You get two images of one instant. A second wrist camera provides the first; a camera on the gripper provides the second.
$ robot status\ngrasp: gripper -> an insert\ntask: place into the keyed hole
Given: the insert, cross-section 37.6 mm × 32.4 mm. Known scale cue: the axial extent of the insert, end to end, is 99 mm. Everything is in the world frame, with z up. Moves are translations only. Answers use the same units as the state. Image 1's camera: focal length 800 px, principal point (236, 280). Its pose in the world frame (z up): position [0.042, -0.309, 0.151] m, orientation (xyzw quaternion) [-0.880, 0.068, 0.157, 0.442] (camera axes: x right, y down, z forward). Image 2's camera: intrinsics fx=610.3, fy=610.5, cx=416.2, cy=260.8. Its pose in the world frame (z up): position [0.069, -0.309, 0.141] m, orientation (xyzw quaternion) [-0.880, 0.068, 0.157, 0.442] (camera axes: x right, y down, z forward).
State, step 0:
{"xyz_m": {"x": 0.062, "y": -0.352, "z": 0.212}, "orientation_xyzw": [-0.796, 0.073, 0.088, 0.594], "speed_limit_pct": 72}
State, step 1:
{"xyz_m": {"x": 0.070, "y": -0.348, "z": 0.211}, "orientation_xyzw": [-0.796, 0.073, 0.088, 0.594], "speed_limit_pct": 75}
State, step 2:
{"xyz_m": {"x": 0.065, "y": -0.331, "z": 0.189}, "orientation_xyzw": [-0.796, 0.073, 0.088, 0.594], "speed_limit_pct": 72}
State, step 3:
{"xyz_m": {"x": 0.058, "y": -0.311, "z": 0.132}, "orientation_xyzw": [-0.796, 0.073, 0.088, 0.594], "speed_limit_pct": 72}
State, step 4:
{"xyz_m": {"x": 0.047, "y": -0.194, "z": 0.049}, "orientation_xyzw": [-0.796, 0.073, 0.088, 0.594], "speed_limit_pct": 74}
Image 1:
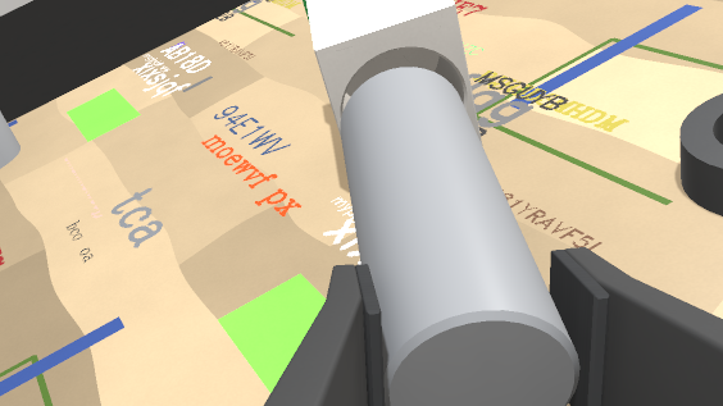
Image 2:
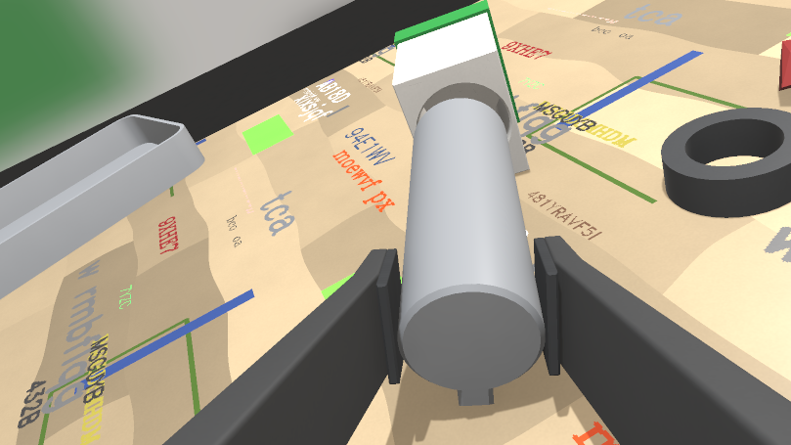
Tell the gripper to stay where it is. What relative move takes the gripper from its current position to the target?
{"x": 0.000, "y": 0.000, "z": 0.000}

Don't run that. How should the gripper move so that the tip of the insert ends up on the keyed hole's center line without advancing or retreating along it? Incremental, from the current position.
{"x": 0.002, "y": 0.000, "z": 0.000}
